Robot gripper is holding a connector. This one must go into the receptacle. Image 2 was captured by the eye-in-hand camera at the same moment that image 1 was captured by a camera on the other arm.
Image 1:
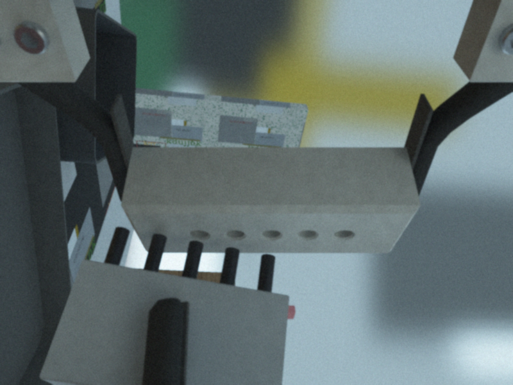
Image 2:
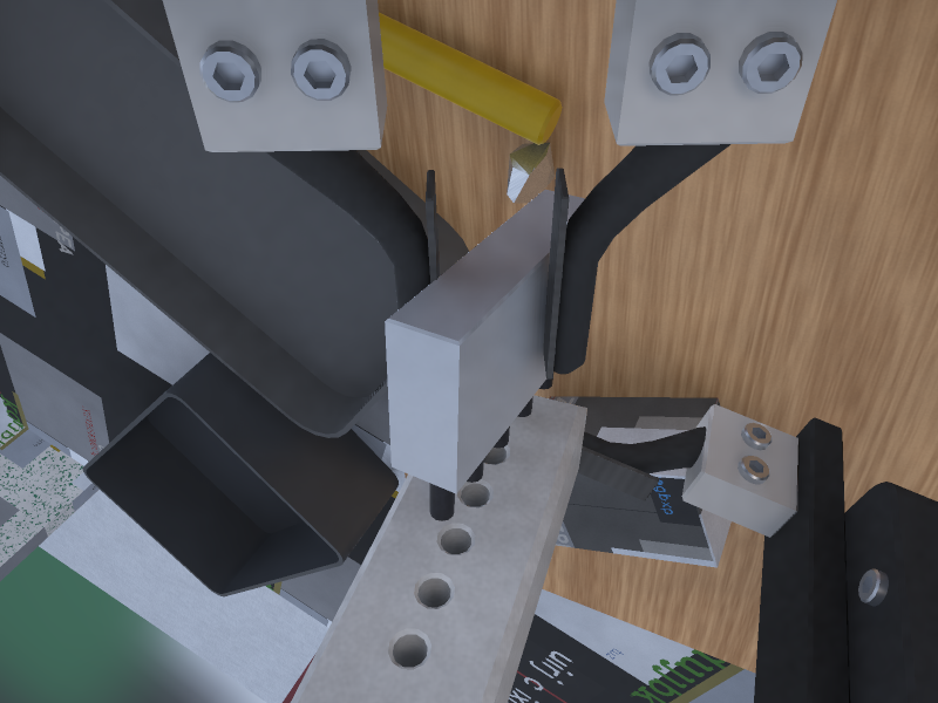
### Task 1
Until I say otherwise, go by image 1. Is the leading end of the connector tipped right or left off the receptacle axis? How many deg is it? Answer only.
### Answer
right, 7°
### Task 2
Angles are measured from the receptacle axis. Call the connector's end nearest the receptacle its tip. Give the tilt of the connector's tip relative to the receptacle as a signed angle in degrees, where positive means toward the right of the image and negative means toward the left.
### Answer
+7°
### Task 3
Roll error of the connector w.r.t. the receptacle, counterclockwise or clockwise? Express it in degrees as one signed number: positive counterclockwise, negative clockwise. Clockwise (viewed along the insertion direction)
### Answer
-10
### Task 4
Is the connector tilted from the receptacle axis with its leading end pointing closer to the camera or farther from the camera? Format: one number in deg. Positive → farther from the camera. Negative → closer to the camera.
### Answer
-1
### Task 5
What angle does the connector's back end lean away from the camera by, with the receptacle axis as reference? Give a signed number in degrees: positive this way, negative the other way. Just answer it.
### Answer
1
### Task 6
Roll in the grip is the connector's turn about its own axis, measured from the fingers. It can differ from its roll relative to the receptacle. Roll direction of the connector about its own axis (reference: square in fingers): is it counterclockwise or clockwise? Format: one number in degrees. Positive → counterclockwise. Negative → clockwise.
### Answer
-29
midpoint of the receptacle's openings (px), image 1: (271, 235)
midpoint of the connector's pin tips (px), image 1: (196, 243)
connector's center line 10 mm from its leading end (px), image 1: (186, 288)
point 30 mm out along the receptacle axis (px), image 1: (274, 383)
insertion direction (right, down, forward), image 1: [0.00, -0.84, 0.54]
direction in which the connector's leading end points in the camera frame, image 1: [0.12, -0.84, 0.52]
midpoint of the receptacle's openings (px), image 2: (456, 538)
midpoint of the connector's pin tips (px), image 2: (497, 440)
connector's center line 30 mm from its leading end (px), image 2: (509, 256)
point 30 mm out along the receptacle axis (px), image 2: (452, 374)
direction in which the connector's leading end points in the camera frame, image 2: [-0.02, 0.82, 0.57]
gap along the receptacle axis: 2 mm
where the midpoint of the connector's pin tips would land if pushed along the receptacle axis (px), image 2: (497, 451)
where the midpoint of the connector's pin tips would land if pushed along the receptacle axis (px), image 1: (197, 234)
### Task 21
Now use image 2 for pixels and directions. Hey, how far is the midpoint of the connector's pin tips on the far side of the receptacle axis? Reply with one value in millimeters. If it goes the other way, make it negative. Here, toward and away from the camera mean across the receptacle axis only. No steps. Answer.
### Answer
15
